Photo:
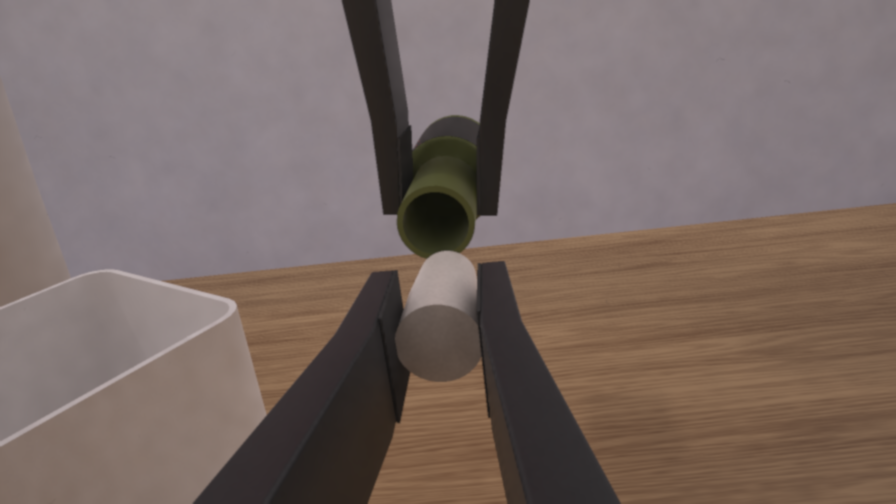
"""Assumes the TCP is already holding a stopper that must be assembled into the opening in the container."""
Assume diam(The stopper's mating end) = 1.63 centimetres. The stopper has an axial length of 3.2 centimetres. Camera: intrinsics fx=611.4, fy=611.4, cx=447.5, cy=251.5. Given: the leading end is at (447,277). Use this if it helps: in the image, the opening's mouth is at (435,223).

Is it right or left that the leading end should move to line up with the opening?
left

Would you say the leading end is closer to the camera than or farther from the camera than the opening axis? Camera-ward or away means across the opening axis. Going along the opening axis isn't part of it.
farther

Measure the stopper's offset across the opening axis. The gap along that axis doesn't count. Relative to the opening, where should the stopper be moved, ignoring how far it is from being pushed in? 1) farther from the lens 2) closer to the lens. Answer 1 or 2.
2
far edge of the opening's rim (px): (428,253)
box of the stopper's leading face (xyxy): [419, 251, 476, 302]
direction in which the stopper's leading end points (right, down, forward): [0.05, -0.37, 0.93]
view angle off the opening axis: 20.1°
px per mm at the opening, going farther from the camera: 3.6

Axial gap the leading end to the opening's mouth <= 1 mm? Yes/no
no
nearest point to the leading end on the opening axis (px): (429,243)
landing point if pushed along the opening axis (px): (452,255)
